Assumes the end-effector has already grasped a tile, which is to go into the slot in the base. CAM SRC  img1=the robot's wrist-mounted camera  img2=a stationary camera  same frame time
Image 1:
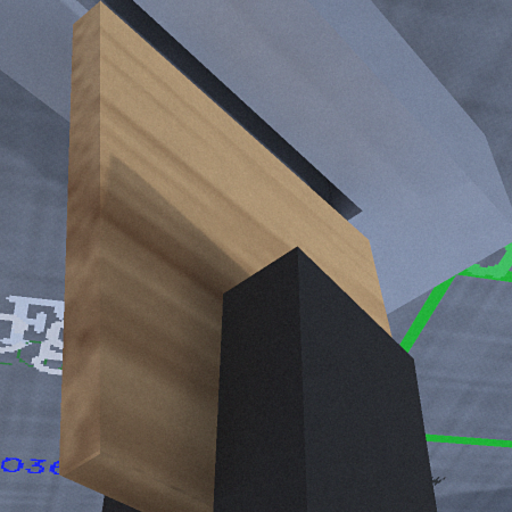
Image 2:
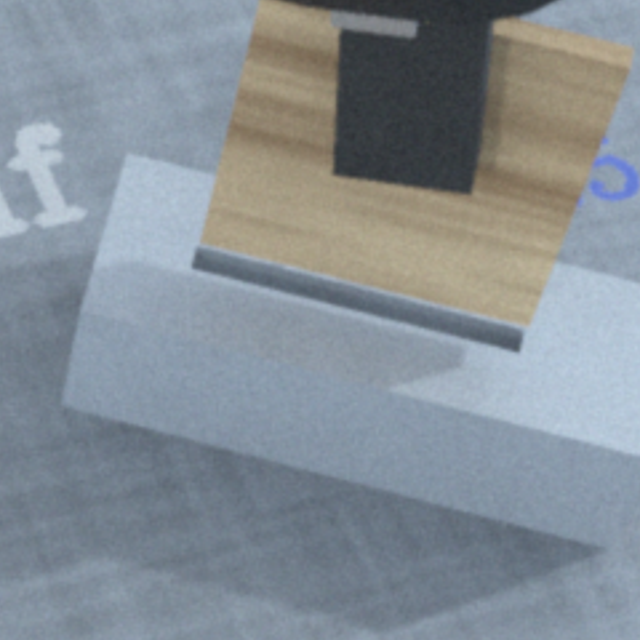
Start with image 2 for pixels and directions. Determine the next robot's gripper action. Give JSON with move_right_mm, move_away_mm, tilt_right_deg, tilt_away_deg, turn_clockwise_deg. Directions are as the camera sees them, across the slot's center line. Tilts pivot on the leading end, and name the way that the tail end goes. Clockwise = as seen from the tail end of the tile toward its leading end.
{"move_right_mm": -0.2, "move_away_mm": -0.2, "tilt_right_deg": 0, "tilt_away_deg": 0, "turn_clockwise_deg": 0}
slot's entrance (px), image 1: (234, 116)
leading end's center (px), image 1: (240, 145)
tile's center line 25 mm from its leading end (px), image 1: (256, 268)
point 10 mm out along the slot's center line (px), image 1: (240, 159)
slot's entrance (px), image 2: (357, 299)
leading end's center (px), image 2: (365, 275)
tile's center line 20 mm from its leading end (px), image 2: (388, 203)
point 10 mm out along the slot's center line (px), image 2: (368, 264)
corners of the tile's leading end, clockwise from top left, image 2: (205, 223), (532, 306), (529, 328), (199, 243)
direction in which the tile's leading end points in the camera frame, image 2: [-0.08, 0.59, 0.80]
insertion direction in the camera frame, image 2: [-0.08, 0.59, 0.80]
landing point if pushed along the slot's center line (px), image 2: (358, 298)
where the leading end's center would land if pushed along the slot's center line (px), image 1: (236, 116)
